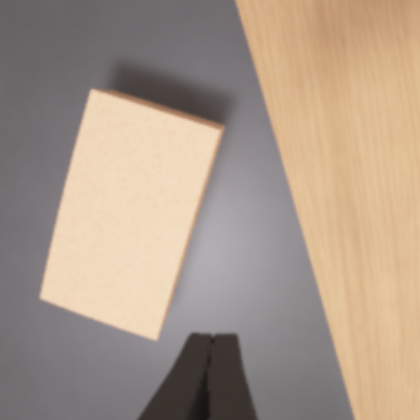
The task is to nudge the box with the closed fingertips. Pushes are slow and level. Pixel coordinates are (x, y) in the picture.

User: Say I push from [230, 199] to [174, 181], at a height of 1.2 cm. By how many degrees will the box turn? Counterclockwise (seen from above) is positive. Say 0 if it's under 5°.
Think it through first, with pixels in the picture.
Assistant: In the picture, it goes mostly left.
The center of mass is at [131, 212]. Projected to the push's height, it's at [134, 209].
The push's line passes above the center of mass.
Pushing left, above the center of mass, turns it counterclockwise.
Answer: 18
